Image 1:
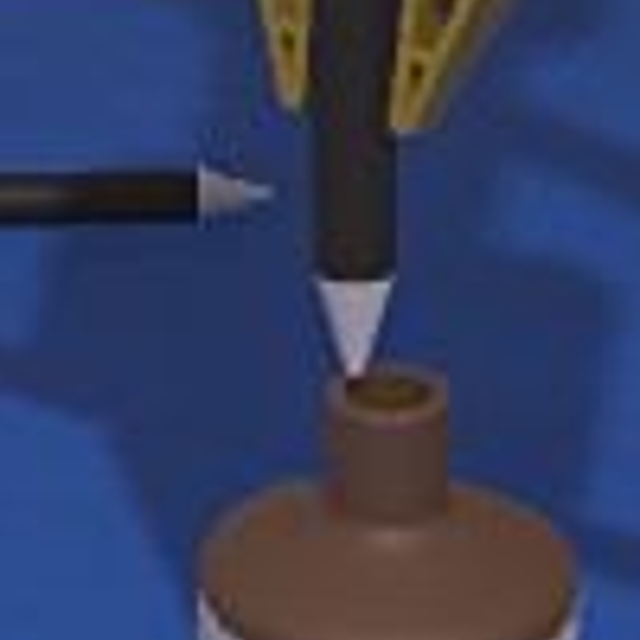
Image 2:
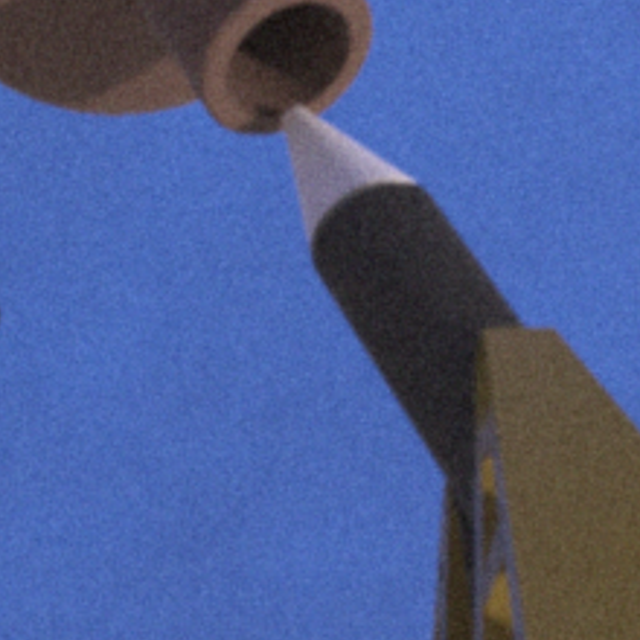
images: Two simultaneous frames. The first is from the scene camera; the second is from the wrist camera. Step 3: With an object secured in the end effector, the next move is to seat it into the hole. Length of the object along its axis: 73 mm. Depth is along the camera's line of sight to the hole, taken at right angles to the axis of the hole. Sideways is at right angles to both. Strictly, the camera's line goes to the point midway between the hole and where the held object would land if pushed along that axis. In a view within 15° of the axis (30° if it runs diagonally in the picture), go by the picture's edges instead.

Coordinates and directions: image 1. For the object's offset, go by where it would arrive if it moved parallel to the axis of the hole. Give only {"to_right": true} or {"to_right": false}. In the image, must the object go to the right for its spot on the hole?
{"to_right": true}
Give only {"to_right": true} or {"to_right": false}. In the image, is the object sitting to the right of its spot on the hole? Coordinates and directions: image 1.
{"to_right": false}
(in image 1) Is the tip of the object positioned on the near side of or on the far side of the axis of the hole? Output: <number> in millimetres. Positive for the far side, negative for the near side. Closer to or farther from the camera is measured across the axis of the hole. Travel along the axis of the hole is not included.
2
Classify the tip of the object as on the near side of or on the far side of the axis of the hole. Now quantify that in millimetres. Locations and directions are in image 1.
2 mm to the far side
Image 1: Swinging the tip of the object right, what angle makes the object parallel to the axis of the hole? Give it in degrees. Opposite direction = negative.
0
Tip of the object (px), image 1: (354, 372)
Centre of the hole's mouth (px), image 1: (387, 391)
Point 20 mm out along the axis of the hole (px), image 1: (388, 256)
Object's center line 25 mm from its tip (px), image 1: (354, 205)
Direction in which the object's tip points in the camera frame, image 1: [0.05, 0.94, 0.33]
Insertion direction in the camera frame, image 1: [0.05, 0.94, 0.33]
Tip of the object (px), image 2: (293, 116)
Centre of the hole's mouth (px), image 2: (288, 61)
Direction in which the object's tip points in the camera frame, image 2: [-0.36, -0.75, 0.56]
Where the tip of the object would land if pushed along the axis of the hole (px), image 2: (287, 106)
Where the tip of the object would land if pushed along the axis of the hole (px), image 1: (354, 382)
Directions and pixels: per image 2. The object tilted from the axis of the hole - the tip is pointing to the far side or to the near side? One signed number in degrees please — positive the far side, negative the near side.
0
